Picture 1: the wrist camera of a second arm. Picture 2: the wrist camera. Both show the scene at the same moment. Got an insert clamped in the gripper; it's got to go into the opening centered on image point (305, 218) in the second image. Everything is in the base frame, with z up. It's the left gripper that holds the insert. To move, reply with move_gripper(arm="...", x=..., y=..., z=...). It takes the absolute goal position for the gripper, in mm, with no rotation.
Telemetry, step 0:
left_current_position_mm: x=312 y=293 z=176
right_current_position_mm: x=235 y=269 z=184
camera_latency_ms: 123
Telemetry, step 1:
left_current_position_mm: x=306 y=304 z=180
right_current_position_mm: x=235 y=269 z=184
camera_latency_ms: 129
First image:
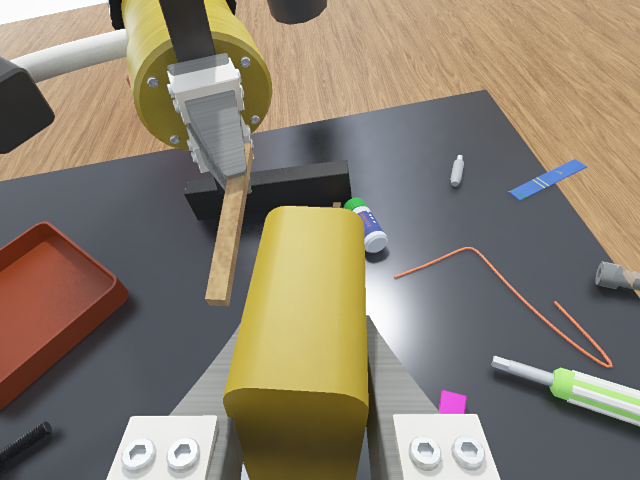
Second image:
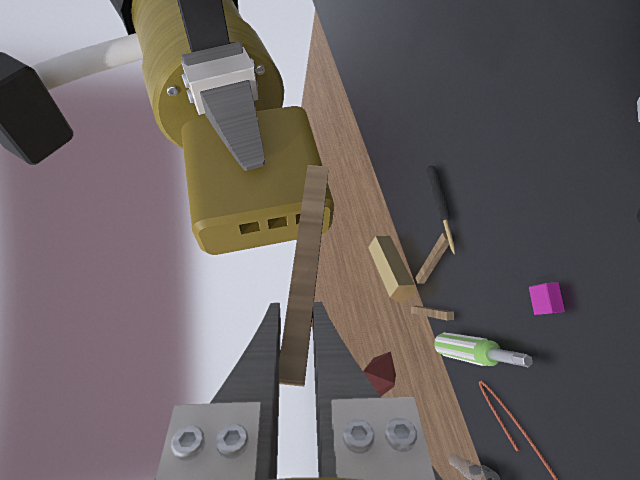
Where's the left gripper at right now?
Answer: x=306 y=304 z=180
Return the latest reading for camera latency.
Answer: 129 ms
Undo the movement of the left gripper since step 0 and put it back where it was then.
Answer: move_gripper(arm="left", x=312, y=293, z=176)
